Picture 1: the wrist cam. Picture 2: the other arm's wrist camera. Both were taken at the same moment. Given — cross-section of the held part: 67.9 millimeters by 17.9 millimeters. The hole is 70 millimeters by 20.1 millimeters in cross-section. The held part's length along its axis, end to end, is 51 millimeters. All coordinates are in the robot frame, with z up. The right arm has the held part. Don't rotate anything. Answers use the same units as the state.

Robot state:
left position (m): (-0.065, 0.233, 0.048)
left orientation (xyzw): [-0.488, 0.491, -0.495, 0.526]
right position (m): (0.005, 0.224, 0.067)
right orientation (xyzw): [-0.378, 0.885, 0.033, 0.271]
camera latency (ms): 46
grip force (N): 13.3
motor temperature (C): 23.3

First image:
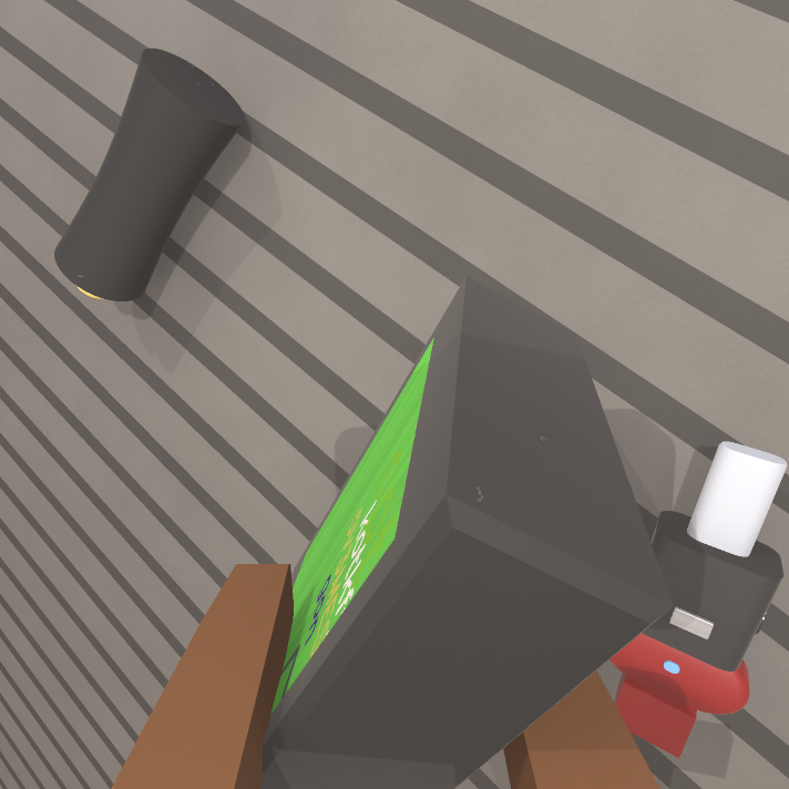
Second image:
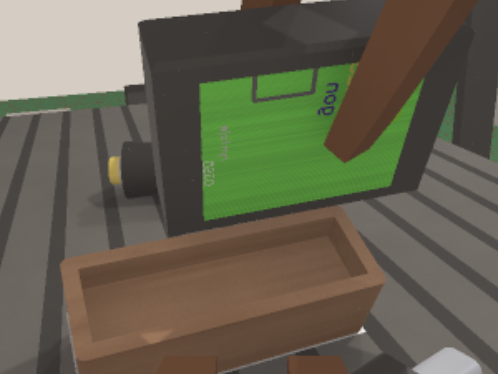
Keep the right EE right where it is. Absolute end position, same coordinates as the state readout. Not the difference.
(0.005, 0.224, 0.067)
